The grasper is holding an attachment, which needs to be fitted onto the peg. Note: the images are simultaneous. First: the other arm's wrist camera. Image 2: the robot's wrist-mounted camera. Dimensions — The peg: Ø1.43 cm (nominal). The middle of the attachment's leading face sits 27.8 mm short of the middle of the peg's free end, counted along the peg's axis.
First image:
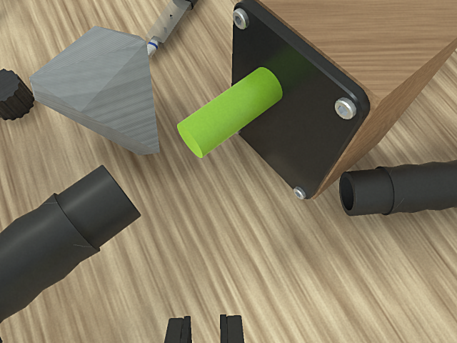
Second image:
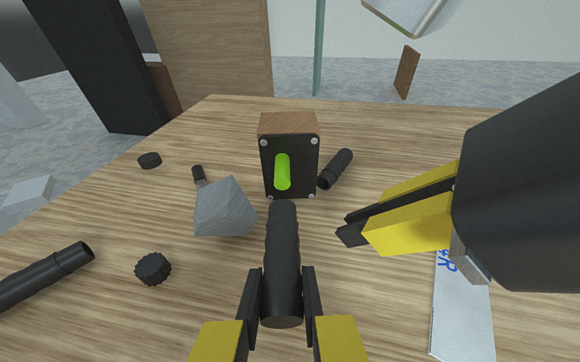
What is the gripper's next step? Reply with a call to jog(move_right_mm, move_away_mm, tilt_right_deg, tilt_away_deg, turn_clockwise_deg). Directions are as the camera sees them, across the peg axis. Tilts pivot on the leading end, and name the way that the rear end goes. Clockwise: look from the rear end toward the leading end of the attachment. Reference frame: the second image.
jog(-0.3, 0.4, 0, 0, 0)
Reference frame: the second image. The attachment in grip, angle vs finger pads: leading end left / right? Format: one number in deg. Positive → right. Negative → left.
0
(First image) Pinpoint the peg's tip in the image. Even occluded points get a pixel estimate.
(189, 141)
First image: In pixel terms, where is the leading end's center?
(122, 190)
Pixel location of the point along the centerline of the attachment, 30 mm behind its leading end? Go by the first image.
(38, 250)
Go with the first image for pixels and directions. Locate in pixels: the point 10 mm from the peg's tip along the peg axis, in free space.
(166, 158)
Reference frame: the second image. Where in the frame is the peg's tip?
(282, 184)
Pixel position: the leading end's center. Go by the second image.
(282, 208)
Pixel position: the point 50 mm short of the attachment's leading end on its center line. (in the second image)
(282, 274)
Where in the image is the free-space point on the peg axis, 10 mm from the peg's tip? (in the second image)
(282, 192)
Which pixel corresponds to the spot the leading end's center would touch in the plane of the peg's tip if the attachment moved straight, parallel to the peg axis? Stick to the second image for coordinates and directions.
(282, 183)
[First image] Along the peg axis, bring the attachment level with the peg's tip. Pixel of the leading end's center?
(190, 141)
